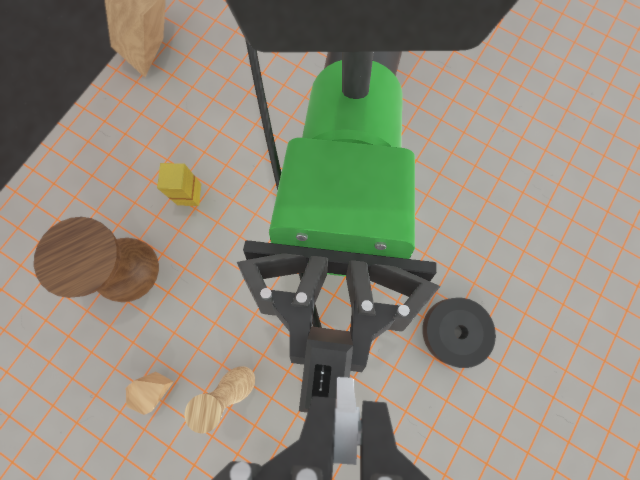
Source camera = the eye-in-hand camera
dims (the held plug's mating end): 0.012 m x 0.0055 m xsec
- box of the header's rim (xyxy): [311, 363, 331, 401]
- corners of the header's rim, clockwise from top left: (315, 363), (331, 366), (327, 401), (311, 398)
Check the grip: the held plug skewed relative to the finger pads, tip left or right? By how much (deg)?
left, 2°
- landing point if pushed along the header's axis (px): (343, 387)
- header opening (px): (321, 382)
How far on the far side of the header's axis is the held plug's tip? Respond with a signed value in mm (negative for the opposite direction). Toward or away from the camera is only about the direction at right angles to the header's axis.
+1.6
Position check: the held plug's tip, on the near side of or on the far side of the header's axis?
far side
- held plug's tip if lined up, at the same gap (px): (320, 389)
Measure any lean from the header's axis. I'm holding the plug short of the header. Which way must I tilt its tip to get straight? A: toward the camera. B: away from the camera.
B
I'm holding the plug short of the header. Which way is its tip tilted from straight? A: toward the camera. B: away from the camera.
A
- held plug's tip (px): (344, 394)
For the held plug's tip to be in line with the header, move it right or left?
left
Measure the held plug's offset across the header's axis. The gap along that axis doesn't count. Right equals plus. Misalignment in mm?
8.1 mm
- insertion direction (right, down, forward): [0.05, 0.06, 1.00]
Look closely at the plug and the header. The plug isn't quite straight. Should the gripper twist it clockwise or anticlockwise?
clockwise
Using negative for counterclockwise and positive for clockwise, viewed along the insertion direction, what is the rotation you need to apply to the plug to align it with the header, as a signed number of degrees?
+4°
